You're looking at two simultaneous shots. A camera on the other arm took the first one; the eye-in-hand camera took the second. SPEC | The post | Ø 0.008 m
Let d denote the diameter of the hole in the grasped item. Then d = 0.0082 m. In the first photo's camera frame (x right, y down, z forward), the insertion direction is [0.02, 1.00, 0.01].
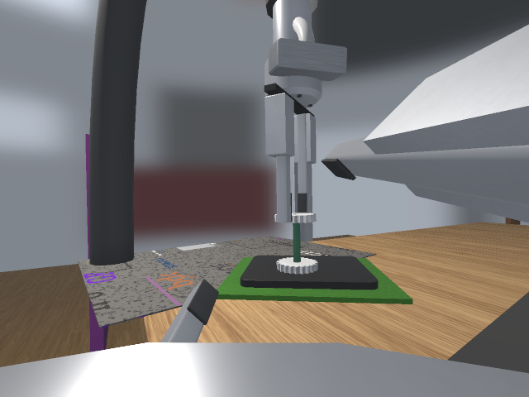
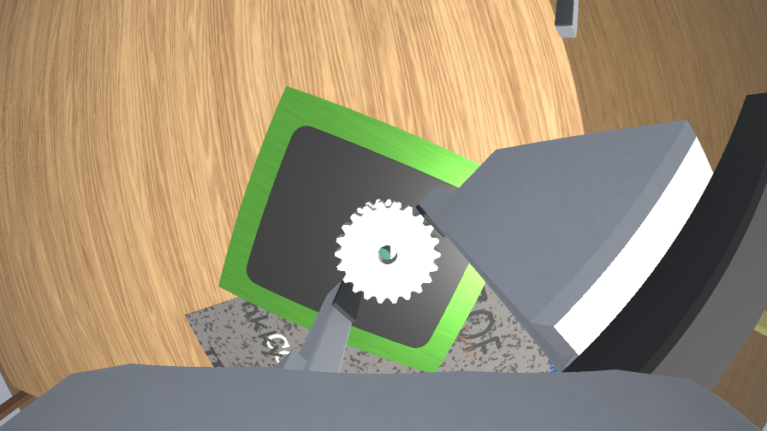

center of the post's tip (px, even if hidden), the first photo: [296, 222]
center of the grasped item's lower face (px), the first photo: [295, 221]
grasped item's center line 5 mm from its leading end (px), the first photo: [295, 216]
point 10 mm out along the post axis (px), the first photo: [296, 212]
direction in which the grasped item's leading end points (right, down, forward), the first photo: [0.02, 1.00, 0.01]
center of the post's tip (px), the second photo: [381, 257]
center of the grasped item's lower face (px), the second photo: [387, 250]
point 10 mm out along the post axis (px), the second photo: [381, 263]
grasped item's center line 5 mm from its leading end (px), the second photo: [387, 253]
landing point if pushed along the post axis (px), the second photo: [387, 249]
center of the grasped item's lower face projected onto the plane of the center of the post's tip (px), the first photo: [295, 222]

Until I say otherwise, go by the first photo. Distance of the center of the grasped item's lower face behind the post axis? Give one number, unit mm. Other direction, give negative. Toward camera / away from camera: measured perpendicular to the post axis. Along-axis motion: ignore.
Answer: -4.2

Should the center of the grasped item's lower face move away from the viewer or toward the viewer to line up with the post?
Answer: away

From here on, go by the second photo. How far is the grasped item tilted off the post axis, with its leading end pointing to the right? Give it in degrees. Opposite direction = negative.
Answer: 0
